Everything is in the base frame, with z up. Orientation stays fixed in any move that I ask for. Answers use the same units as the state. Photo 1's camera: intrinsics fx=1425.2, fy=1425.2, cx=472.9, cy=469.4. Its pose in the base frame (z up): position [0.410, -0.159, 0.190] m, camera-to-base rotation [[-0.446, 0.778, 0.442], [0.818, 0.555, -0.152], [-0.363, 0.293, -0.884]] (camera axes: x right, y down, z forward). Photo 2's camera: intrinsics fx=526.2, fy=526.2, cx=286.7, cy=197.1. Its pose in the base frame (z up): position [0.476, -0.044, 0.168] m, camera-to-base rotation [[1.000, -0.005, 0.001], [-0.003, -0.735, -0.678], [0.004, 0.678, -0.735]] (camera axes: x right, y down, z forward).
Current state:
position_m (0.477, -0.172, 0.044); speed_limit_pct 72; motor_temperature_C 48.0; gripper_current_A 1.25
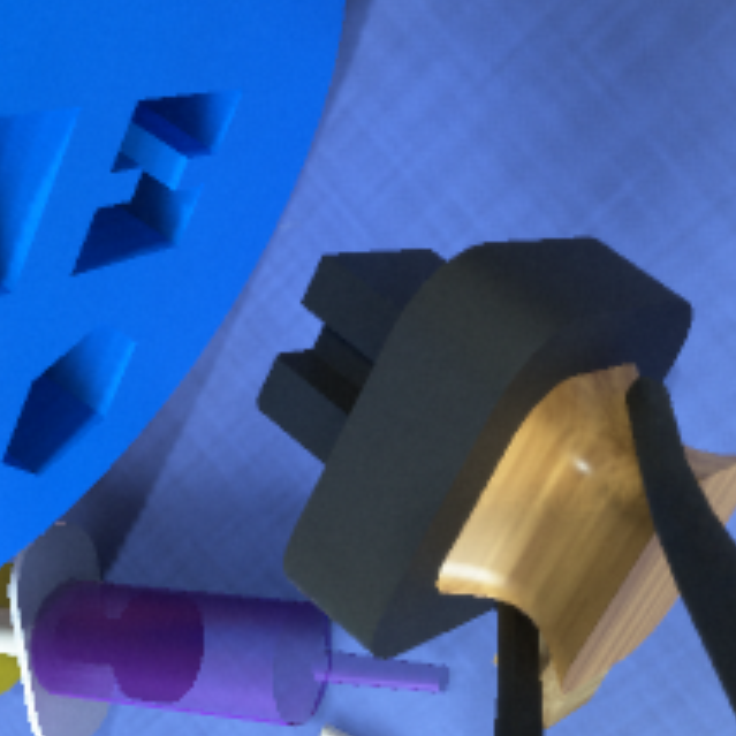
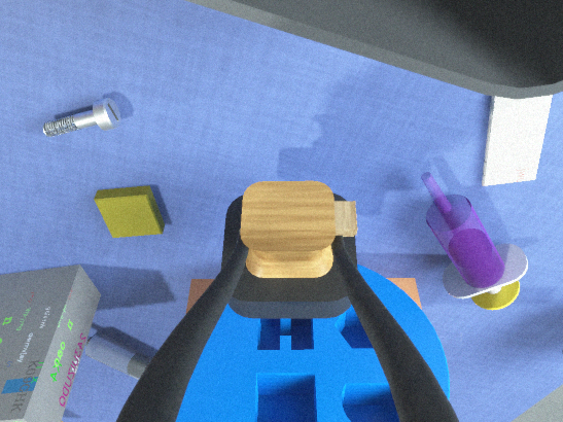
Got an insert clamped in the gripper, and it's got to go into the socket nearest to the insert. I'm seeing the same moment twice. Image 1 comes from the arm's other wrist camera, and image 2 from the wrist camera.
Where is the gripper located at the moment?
(0.477, -0.172, 0.044)
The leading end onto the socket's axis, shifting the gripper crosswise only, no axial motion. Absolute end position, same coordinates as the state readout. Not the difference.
(0.475, -0.172, 0.044)
